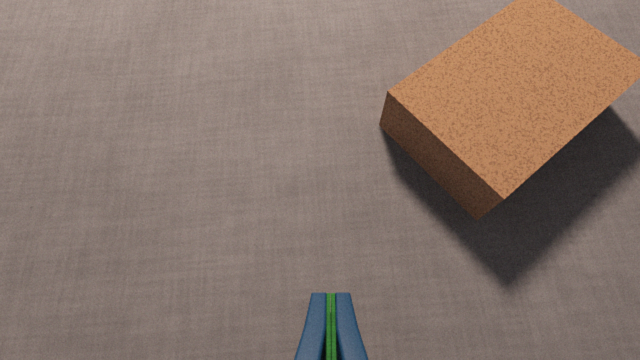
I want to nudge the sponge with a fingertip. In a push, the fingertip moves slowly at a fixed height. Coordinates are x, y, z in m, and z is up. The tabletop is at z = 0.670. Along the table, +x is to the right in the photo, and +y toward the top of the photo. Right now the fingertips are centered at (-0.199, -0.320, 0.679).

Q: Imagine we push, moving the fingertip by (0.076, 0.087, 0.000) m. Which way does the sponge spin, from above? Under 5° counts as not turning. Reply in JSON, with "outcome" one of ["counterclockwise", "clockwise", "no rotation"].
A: {"outcome": "no rotation"}

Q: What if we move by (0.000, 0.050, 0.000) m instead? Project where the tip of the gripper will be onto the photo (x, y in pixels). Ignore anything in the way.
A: (329, 190)

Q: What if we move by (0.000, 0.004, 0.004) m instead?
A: (330, 295)
